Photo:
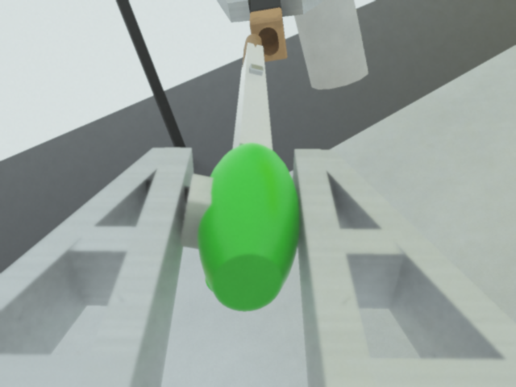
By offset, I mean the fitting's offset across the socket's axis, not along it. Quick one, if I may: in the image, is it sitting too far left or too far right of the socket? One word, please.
left

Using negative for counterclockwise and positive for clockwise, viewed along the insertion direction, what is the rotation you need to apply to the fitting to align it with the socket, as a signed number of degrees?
-22.8°

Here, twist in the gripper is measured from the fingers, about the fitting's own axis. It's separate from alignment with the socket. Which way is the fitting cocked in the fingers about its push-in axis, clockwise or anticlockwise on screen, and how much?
clockwise, 13.1°
